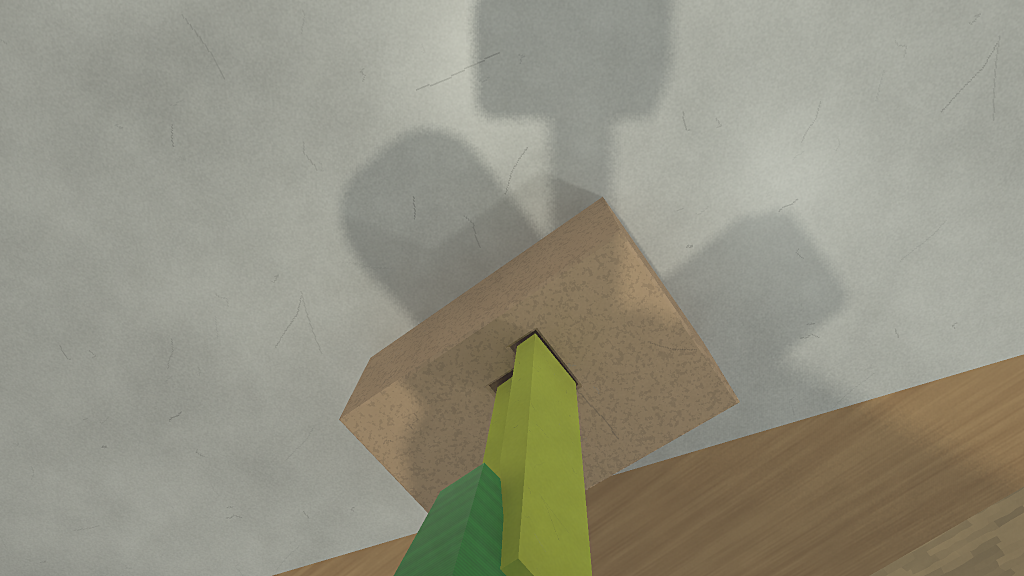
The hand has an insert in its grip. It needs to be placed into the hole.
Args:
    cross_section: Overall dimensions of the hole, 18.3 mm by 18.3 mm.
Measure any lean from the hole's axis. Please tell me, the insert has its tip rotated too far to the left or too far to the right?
Too far to the right.
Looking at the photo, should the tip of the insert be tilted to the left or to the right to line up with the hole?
To the left.
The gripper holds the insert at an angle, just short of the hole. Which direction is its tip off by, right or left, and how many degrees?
Right, 2 degrees
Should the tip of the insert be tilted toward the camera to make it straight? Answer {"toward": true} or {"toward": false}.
{"toward": true}
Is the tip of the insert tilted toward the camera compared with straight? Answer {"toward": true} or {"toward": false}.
{"toward": false}
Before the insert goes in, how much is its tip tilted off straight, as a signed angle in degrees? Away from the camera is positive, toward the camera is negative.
+5°
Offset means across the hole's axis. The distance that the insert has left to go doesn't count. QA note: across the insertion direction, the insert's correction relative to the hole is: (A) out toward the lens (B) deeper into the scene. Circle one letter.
B
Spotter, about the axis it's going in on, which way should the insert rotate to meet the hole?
Clockwise
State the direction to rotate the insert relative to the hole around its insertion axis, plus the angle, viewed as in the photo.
clockwise, 2°
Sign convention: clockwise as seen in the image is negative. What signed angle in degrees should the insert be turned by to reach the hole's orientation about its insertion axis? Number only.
-2
